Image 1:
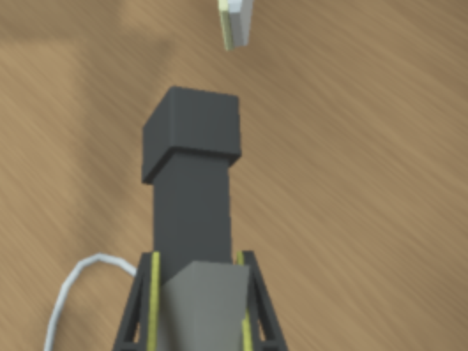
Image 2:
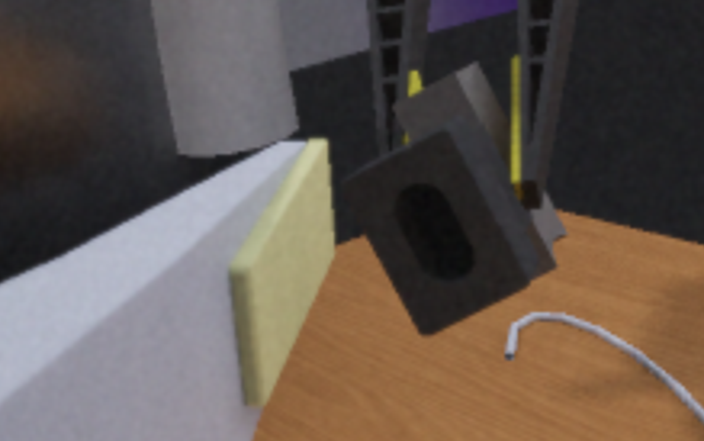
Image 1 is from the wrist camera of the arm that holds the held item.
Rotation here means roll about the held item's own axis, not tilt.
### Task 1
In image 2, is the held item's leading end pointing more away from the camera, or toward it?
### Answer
Toward
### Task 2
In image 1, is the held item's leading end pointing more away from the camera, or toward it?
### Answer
Away
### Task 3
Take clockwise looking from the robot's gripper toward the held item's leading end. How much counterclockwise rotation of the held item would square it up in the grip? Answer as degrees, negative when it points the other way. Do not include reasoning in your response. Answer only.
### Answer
20
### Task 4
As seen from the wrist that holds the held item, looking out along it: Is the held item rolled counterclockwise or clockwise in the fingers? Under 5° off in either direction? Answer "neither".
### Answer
Clockwise
